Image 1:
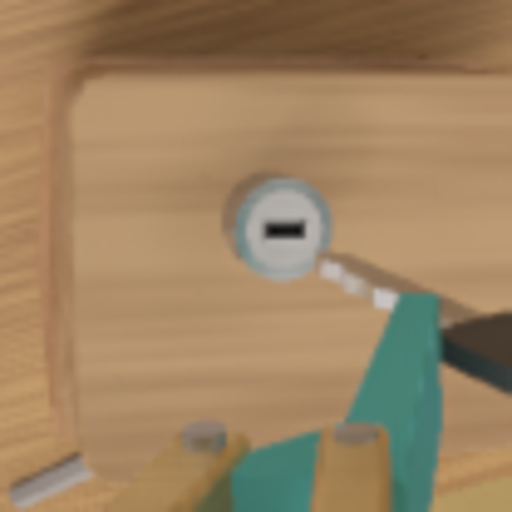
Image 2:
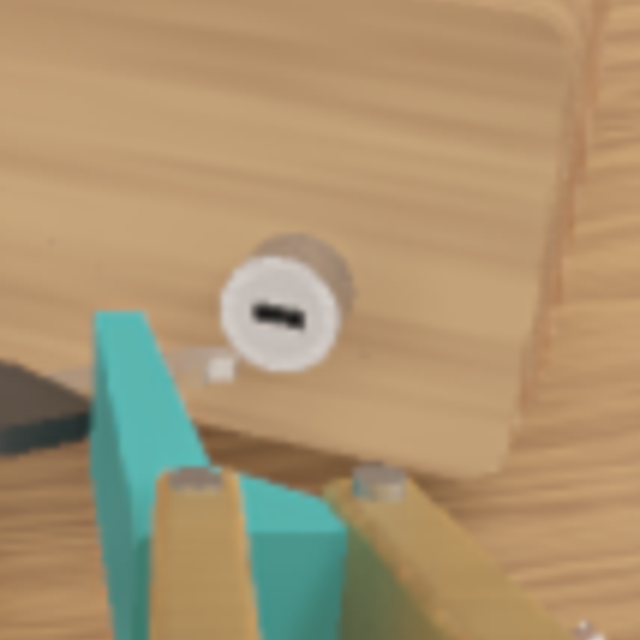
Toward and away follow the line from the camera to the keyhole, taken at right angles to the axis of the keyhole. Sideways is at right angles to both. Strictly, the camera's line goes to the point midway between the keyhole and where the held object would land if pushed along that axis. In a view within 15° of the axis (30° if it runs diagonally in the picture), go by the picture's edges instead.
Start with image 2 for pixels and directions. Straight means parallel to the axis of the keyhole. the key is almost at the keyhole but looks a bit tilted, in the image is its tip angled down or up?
its tip is angled down.
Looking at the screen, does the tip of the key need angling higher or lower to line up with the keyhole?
Higher
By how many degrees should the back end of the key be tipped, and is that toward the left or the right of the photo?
24.1°, toward the right.
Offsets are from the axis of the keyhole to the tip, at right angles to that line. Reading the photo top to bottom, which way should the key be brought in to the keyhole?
Toward the bottom
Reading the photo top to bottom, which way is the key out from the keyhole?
Toward the top
